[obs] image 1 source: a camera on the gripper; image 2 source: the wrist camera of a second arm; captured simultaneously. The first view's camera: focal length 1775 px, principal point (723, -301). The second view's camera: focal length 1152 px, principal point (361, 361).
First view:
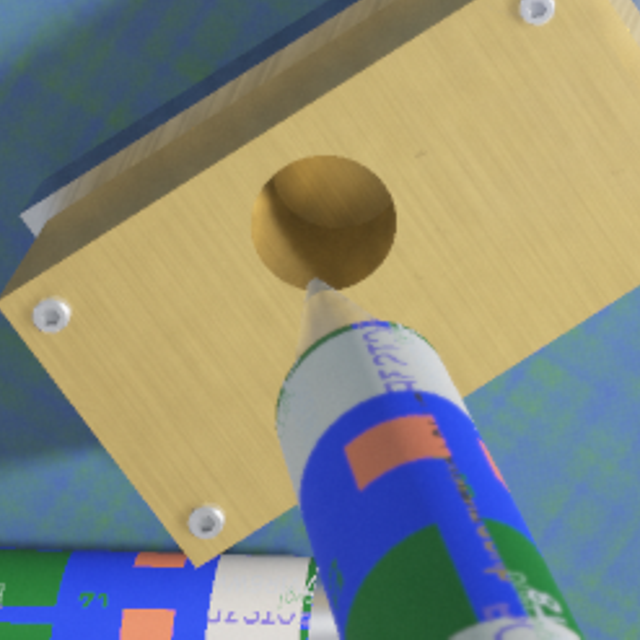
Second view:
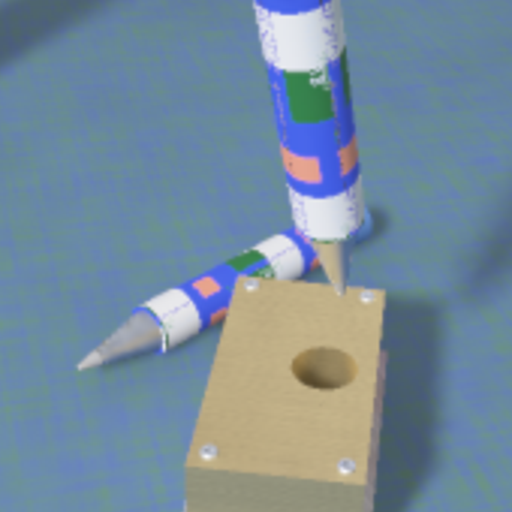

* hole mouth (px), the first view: (324, 223)
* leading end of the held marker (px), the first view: (314, 286)
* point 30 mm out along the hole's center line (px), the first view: (297, 325)
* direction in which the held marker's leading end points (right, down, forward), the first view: [-0.38, -0.11, 0.92]
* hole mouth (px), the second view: (324, 368)
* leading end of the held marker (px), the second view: (341, 293)
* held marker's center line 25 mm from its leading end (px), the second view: (331, 230)
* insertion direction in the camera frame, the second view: [-0.07, 0.77, 0.63]
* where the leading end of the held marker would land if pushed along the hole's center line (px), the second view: (334, 379)
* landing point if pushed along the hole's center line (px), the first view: (340, 184)

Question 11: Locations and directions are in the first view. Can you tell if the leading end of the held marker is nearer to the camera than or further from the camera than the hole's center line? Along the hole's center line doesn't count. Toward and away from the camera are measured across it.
nearer

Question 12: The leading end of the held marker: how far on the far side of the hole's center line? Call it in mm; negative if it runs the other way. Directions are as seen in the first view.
-6.0

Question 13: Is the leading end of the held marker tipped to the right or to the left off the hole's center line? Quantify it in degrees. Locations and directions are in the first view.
15 degrees left

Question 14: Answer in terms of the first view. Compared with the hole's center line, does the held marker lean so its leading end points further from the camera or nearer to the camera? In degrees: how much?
4 degrees further

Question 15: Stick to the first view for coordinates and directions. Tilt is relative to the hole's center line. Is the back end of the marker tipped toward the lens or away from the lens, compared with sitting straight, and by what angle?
Toward the lens, 4°

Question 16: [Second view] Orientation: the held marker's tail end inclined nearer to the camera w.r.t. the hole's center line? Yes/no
yes

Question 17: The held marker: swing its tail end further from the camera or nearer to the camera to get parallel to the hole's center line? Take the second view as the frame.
further
